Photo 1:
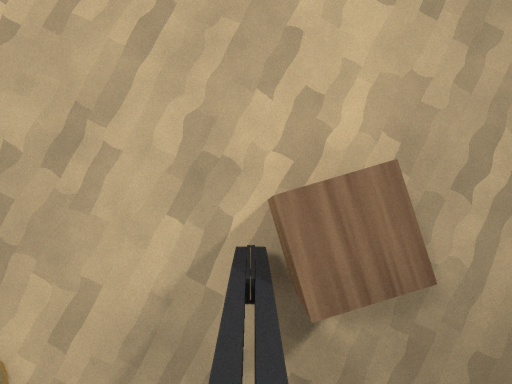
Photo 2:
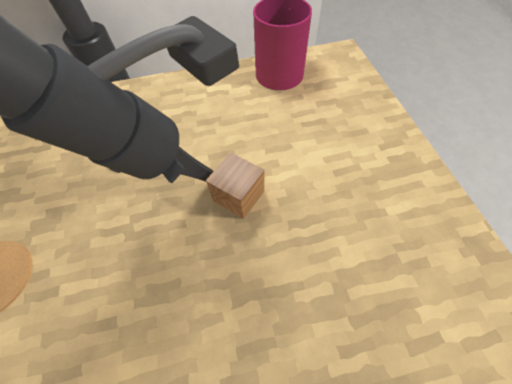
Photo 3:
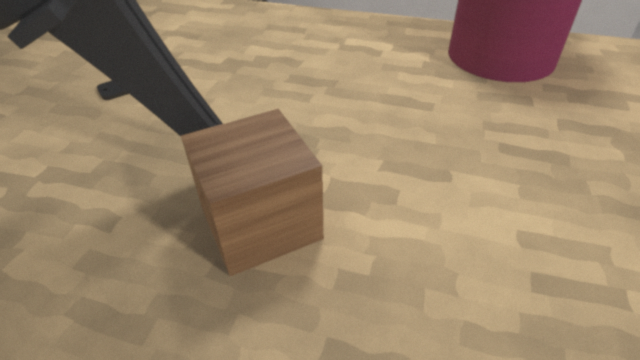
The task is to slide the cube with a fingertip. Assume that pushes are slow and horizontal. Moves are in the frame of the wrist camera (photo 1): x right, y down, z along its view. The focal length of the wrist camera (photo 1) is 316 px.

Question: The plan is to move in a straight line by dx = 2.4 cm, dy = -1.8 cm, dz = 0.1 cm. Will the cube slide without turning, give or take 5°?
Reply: No.

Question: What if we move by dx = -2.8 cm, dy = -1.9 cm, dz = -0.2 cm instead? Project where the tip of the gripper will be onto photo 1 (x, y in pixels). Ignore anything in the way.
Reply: (197, 220)

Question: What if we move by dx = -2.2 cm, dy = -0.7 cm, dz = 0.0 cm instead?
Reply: (208, 244)
